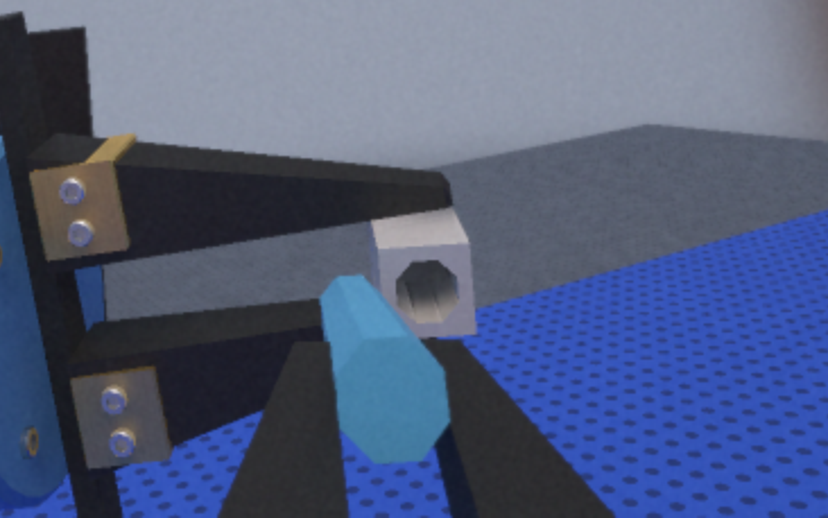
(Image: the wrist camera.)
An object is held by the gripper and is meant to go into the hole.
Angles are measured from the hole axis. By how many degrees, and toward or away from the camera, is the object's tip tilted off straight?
20 degrees, away from the camera.
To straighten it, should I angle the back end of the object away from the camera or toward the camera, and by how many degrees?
Away from the camera, 20 degrees
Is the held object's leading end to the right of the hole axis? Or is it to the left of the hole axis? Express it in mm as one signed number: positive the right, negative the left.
-13.1
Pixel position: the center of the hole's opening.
[427, 291]
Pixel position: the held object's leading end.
[351, 309]
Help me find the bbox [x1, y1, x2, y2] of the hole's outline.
[395, 260, 458, 323]
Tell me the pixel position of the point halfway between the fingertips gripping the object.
[376, 369]
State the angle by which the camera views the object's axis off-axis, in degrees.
6°
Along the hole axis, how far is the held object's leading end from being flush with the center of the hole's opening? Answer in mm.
3.3 mm
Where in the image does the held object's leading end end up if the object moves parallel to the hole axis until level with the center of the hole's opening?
[350, 300]
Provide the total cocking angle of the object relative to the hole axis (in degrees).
20°
